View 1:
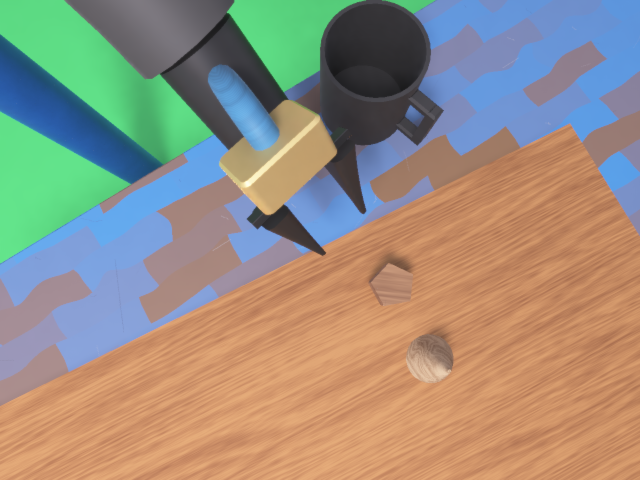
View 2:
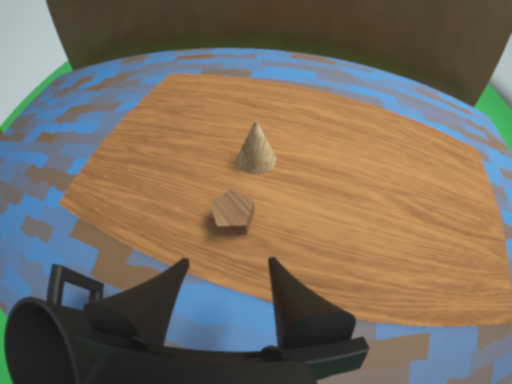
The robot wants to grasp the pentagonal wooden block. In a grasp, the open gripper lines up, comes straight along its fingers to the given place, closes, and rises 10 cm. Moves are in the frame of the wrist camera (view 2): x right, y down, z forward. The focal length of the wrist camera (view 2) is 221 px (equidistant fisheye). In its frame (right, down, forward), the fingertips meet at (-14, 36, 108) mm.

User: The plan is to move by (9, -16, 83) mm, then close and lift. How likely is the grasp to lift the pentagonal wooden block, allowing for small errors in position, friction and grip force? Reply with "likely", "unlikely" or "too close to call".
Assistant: unlikely
